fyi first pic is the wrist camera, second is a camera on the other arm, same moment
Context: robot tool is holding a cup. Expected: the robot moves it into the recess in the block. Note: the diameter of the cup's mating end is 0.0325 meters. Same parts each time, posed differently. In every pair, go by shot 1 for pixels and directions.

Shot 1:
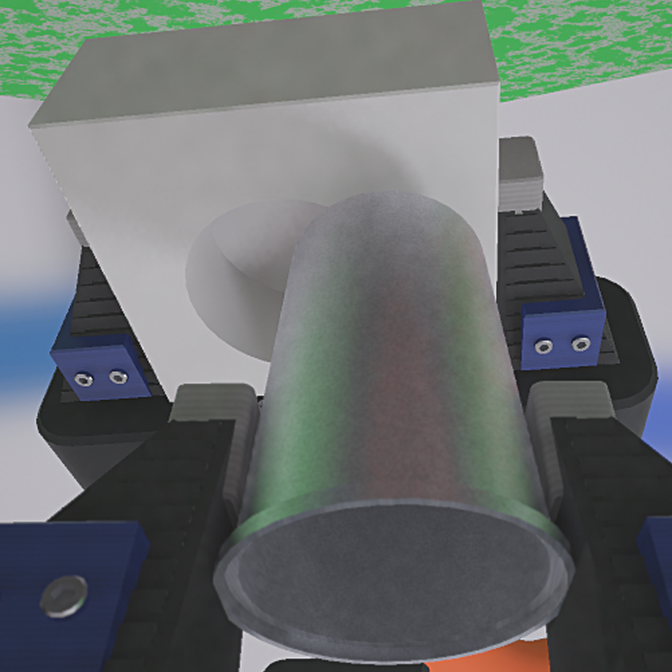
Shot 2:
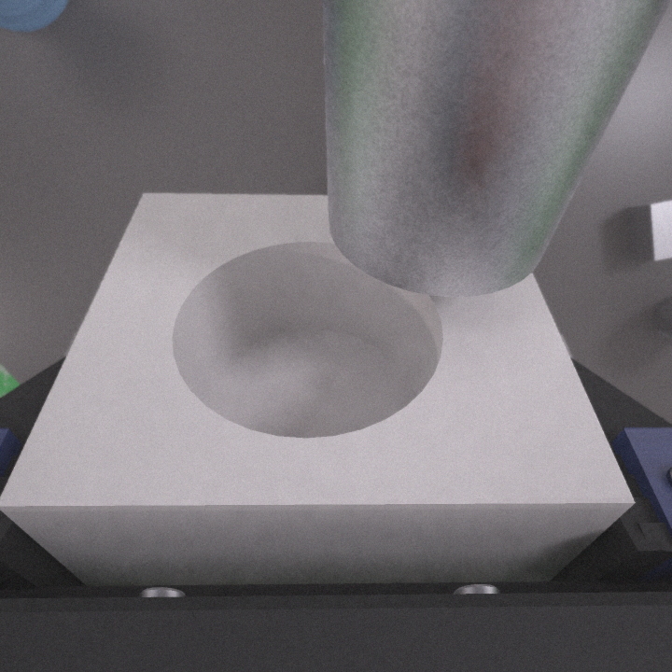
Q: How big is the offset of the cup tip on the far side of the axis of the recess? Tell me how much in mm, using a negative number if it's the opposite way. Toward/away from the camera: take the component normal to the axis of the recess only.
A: -14

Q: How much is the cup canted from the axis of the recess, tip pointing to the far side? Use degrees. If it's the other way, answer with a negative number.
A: 0

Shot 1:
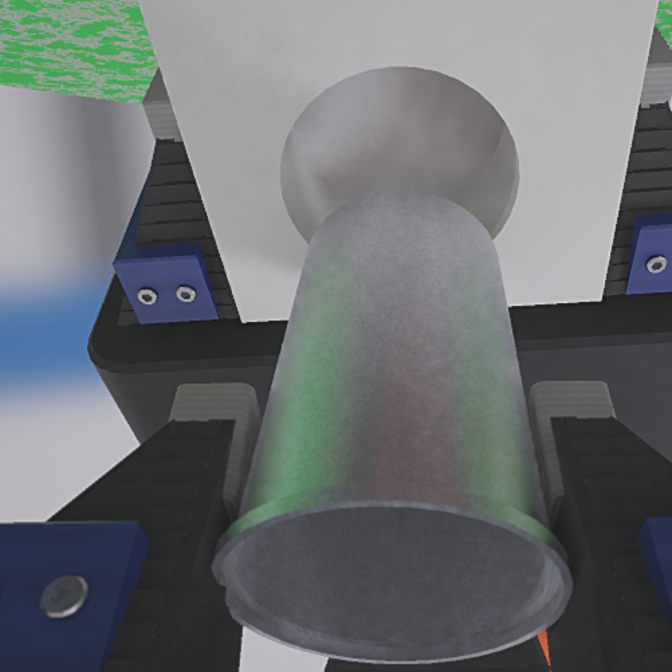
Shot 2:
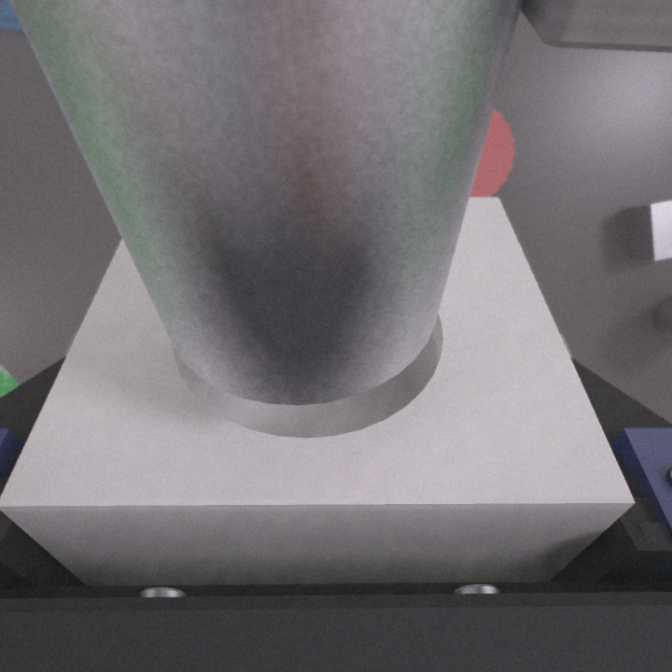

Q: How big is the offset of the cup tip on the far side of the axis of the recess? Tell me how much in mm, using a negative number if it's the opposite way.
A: 8

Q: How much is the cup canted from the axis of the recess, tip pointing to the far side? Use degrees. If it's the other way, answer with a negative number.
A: 0
